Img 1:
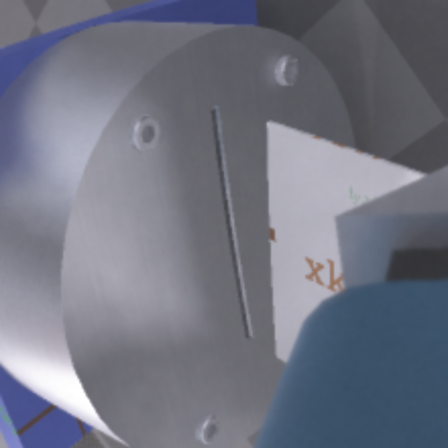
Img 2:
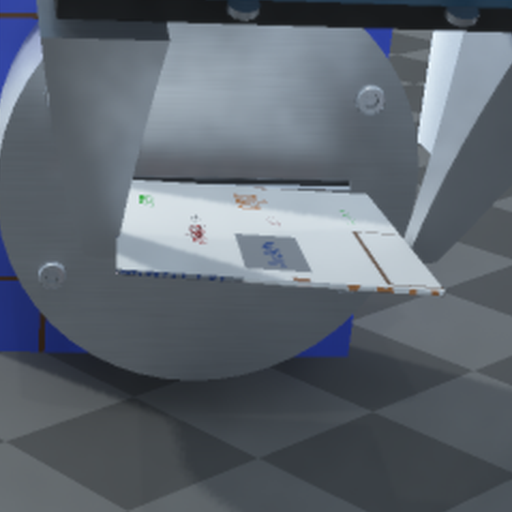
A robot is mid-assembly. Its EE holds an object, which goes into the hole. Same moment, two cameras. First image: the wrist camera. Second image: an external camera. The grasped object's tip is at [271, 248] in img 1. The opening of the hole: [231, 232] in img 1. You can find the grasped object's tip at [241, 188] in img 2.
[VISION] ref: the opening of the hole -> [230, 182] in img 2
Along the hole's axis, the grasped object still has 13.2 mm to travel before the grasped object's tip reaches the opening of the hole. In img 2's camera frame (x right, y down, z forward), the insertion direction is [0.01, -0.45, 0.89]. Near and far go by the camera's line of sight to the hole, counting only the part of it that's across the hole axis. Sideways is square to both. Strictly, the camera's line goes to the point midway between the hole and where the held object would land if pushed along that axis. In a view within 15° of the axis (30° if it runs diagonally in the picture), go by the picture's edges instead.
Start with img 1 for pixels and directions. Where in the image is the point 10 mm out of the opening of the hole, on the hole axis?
[267, 241]
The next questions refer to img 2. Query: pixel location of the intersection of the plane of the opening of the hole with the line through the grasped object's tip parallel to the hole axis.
[233, 170]
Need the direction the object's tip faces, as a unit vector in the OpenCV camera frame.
[0.09, -0.34, 0.94]
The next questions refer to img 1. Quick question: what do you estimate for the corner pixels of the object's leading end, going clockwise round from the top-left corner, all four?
[266, 128], [270, 127], [278, 349], [275, 351]
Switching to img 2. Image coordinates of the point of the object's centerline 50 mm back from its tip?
[261, 236]
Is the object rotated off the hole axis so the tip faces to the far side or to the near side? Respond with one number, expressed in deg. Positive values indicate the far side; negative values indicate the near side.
+8
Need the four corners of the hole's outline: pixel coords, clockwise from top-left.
[114, 177], [345, 181], [344, 187], [114, 183]
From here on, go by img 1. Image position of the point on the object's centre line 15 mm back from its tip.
[327, 275]
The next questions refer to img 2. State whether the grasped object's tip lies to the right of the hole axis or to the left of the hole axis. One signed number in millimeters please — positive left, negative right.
-1.7
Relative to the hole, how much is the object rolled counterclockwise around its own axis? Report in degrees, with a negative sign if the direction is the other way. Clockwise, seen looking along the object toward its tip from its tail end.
-1
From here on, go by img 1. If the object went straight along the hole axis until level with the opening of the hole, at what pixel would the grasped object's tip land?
[223, 235]
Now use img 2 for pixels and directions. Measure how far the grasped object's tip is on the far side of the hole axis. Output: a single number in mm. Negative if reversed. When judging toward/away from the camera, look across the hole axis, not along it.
-2.1
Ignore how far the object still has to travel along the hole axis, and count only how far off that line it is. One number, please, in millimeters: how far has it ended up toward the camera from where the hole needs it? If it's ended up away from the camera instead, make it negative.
+2.1 mm
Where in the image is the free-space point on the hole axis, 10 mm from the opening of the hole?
[236, 195]
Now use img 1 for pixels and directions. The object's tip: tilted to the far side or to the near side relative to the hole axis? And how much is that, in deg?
Far side, 3 degrees
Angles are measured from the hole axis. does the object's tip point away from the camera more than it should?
yes
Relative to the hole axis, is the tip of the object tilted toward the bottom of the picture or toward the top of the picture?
Up
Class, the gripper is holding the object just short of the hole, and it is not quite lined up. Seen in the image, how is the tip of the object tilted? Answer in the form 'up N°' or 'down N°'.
up 8°
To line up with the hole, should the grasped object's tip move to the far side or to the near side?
Far side
